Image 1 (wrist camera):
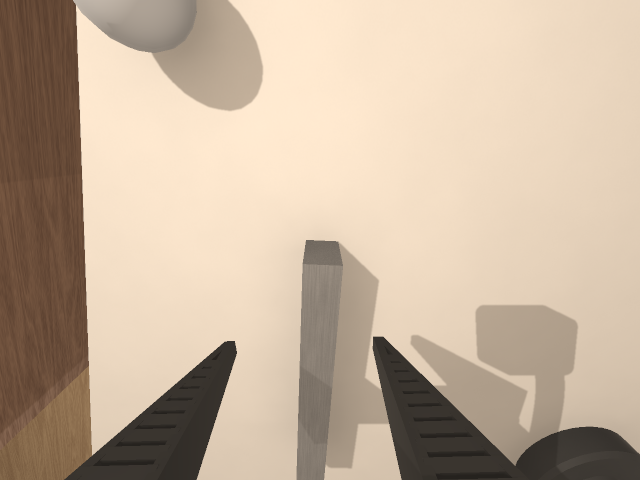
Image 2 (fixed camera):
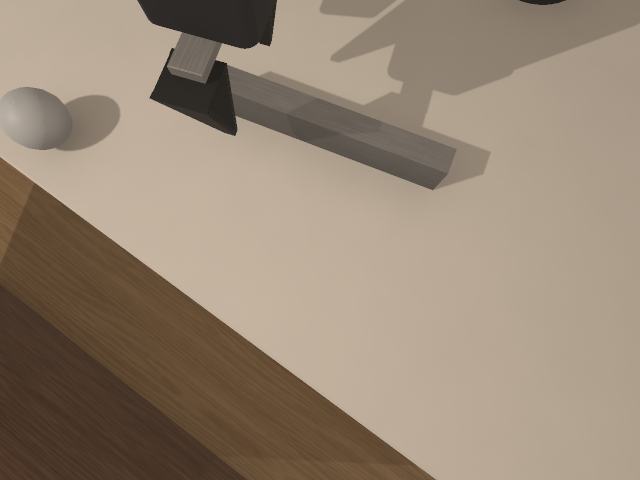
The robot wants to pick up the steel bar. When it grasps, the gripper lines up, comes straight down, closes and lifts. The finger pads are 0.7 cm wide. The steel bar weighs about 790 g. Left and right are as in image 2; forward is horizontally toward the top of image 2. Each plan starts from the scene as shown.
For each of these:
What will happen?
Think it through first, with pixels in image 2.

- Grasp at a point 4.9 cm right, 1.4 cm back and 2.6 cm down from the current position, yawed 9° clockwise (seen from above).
Open fingertips: (304, 164) and (343, 91)
Their height above the table: 1.8 cm
Way in: clear.
The fingers overlap it by 1.4 cm from their tips.
Width at the pads: 1.8 cm
Once gripped, the pads press on it head-on.
Weight: about 790 g
Center of mass: (327, 127), 0.2 cm horizontally from the middle of where it's gripped
The pads can hold that.
Answer: It's held firmly, and lifts cleanly.

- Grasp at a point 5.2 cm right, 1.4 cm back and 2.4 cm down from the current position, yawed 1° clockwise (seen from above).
Open fingertips: (315, 164) and (343, 87)
Their height above the table: 2.1 cm
Way in: clear.
The fingers overlap it by 1.1 cm from their tips.
Width at the pads: 1.8 cm
Once gripped, the pads press on it head-on.
Weight: about 790 g
Center of mass: (327, 127), 0.1 cm horizontally from the middle of where it's gripped
The pads can hold that.
Answer: It's held firmly, and lifts cleanly.

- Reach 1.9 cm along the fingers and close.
Open fingertips: (238, 142) and (268, 64)
Their height above the table: 2.6 cm
Way in: clear.
The fingers overlap it by 0.6 cm from their tips.
Width at the pads: 1.8 cm
Once gripped, the pads press on it head-on.
Weight: about 790 g
Center of mass: (327, 127), 5.3 cm horizontally from the middle of where it's gripped
That's more twist than the pads can resist.
Answer: It swings in the fingers, since they grip too far from its center of mass.
